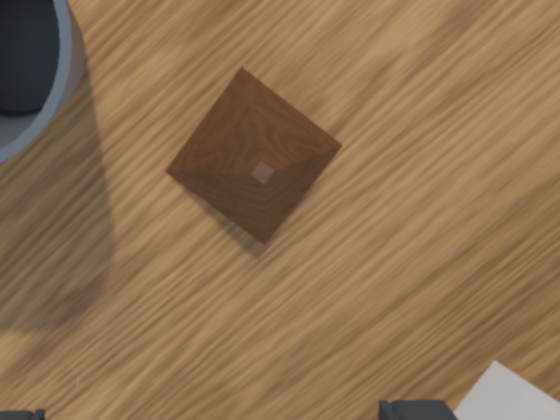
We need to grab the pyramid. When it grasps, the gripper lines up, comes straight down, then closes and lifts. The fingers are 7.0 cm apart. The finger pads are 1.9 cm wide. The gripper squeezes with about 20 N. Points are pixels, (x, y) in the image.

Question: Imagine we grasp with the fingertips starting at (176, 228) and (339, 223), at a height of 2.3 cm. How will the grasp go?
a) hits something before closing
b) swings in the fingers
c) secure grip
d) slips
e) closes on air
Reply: d
